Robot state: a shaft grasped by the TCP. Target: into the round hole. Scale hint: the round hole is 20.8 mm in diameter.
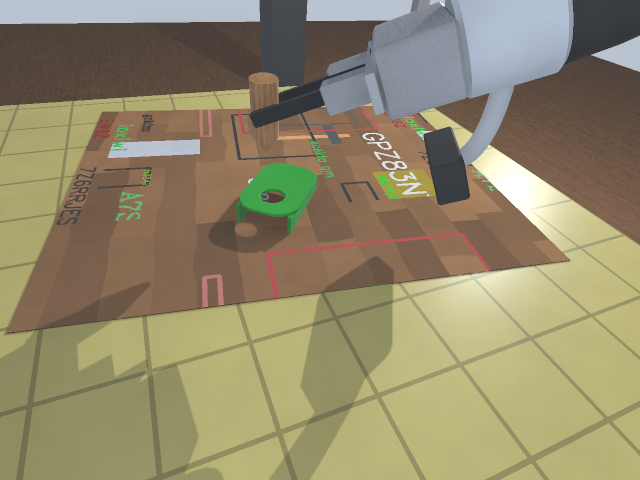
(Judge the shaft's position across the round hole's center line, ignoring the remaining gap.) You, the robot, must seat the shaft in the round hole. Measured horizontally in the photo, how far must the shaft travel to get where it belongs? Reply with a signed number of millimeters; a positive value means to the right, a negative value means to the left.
+4.7 mm
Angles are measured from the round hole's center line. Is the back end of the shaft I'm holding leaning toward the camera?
Yes.
